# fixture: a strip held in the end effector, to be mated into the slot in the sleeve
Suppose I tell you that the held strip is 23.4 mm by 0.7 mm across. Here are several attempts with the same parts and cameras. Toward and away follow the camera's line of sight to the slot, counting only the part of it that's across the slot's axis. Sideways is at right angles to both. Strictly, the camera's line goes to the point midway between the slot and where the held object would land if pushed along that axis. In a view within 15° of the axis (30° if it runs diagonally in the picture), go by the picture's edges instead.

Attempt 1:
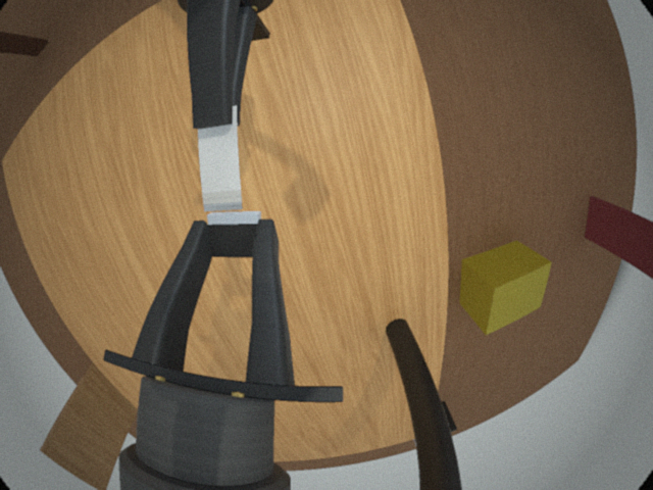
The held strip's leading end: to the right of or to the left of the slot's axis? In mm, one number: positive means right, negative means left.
-6

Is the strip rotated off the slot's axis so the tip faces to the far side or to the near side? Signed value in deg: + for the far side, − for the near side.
-3

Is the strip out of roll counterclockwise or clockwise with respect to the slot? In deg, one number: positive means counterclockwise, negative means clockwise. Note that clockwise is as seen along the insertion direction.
-6
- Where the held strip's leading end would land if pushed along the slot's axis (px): (223, 213)
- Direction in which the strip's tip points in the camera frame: [0.03, 0.95, 0.31]

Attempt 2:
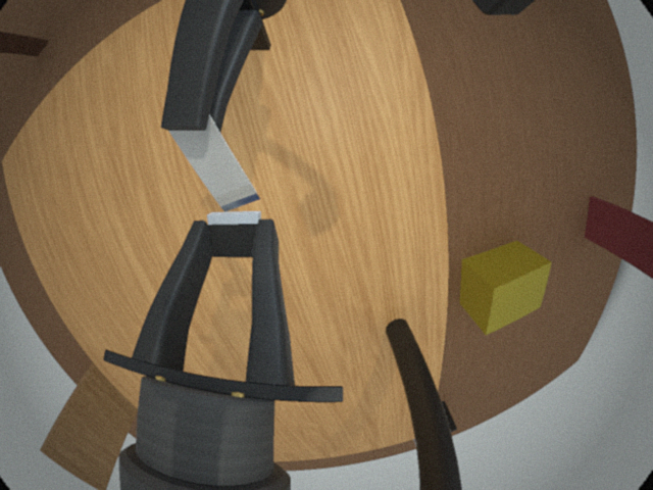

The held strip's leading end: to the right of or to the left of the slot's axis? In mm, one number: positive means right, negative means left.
5

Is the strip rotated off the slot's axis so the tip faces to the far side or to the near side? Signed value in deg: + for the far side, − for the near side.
16

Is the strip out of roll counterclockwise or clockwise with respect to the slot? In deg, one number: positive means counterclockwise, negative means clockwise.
-8
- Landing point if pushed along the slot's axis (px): (242, 212)
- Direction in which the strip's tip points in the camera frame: [0.35, 0.67, 0.65]

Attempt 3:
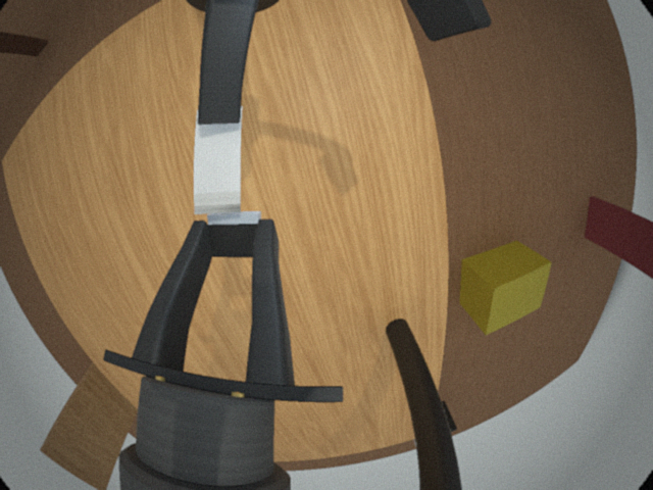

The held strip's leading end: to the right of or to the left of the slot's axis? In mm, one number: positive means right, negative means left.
-8

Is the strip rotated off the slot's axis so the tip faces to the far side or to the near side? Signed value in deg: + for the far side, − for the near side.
-10

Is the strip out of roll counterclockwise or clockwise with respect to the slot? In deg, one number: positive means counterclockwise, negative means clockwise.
13
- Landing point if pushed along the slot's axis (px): (217, 218)
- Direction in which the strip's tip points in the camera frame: [0.01, 0.99, 0.16]

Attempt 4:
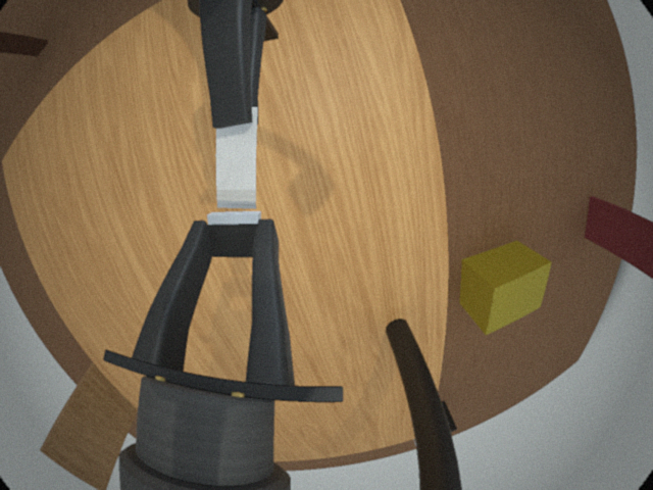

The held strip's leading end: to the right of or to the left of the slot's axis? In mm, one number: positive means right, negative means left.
2

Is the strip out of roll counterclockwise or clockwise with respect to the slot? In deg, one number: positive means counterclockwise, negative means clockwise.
-5
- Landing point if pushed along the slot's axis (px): (236, 210)
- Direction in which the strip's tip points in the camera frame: [-0.05, 0.94, 0.34]

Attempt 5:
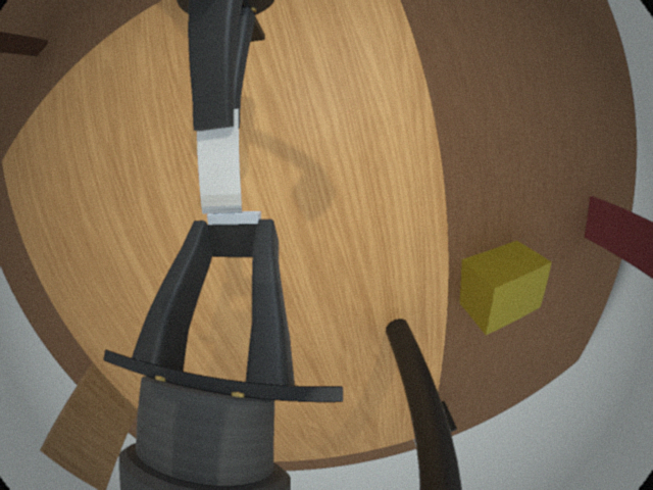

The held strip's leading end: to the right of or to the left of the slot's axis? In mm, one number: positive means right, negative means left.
-6

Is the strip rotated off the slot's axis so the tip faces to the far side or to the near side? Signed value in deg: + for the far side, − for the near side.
0

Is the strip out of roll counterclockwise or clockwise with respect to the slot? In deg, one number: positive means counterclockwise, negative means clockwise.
0
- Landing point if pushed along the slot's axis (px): (221, 213)
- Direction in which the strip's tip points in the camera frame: [0.00, 0.94, 0.34]

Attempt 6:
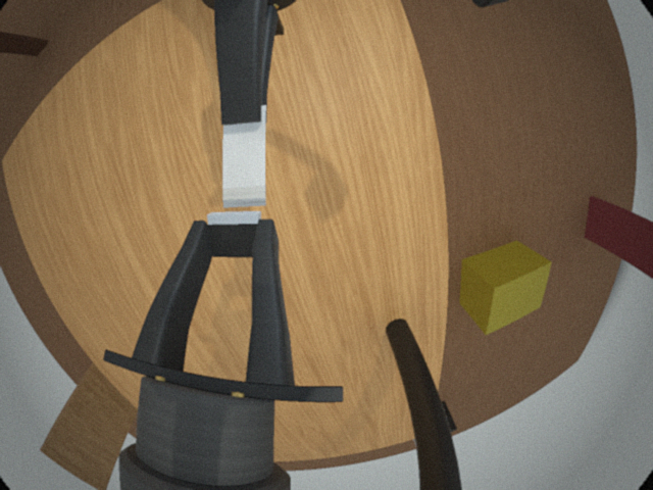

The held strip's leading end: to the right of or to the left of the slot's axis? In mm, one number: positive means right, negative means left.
6

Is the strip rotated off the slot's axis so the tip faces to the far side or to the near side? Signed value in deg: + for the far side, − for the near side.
-10

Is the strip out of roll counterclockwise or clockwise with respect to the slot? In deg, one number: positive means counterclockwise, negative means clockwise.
-1
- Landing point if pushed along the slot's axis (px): (244, 212)
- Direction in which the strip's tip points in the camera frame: [0.01, 0.98, 0.17]

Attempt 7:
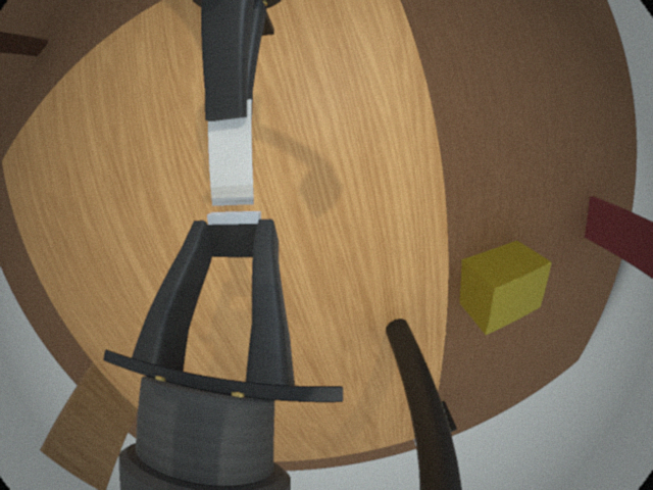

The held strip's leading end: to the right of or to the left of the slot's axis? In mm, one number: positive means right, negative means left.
0

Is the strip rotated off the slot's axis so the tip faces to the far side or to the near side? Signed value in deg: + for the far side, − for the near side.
0

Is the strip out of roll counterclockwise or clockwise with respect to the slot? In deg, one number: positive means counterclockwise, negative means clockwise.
0
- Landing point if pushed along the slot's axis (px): (233, 213)
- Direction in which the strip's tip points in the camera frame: [0.00, 0.94, 0.34]

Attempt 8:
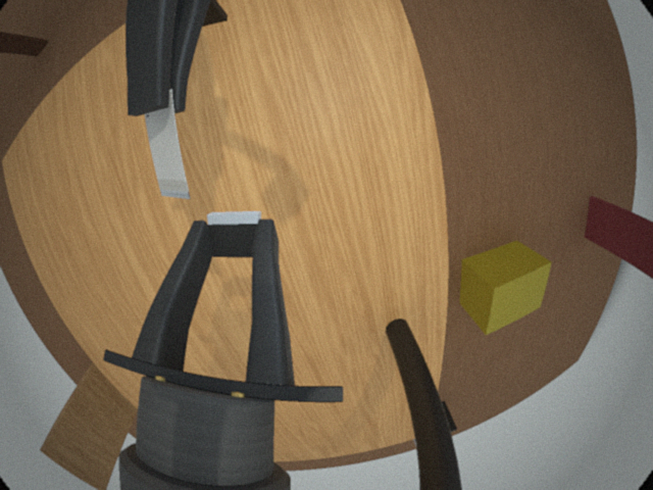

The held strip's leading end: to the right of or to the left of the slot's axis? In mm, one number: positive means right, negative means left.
-30

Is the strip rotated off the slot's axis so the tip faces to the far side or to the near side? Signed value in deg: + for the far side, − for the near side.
14

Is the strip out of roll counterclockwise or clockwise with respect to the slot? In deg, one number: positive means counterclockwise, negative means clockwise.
-17
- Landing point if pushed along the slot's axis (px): (178, 218)
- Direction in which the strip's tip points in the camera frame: [-0.02, 0.81, 0.58]
